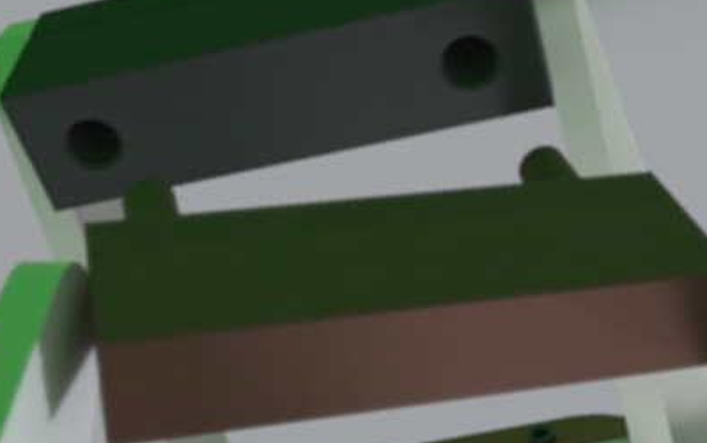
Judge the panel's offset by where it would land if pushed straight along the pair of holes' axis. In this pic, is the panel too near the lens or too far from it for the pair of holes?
Too far
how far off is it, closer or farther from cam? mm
farther, 5 mm
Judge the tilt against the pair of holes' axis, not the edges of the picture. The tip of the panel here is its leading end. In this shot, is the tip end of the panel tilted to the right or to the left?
It's tilted to the left.
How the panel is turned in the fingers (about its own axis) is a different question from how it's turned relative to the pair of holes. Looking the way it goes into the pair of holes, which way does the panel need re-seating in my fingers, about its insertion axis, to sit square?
Counterclockwise
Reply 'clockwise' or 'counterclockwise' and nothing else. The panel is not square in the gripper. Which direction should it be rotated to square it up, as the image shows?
counterclockwise
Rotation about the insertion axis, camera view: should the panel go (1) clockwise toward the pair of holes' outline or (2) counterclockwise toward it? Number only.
2
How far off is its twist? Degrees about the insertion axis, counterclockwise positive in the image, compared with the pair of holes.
-18
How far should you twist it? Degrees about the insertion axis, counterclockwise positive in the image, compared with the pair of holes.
+18
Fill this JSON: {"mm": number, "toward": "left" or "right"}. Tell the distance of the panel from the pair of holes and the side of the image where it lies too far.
{"mm": 10, "toward": "right"}
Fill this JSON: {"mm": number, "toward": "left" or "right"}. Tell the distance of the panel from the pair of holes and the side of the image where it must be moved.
{"mm": 10, "toward": "left"}
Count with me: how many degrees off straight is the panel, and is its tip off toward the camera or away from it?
7 degrees, away from the camera.
